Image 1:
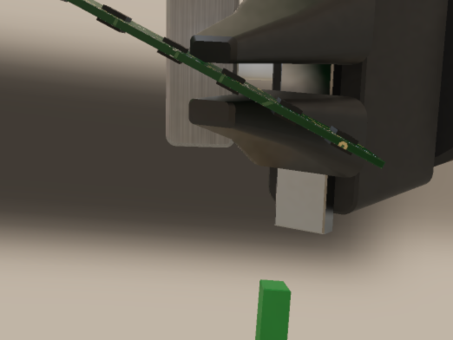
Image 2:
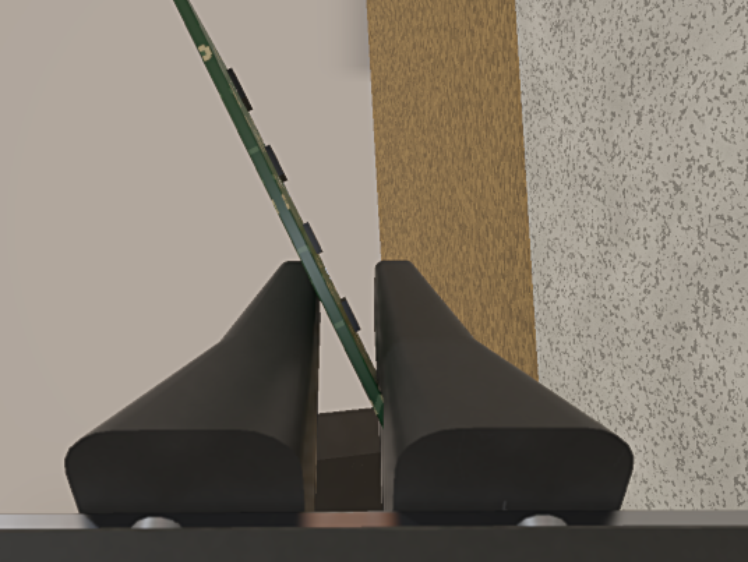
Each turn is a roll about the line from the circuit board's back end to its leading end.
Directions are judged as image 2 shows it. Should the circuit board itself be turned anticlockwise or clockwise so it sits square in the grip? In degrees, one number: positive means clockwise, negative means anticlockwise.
26

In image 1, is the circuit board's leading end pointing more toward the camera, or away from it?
Toward
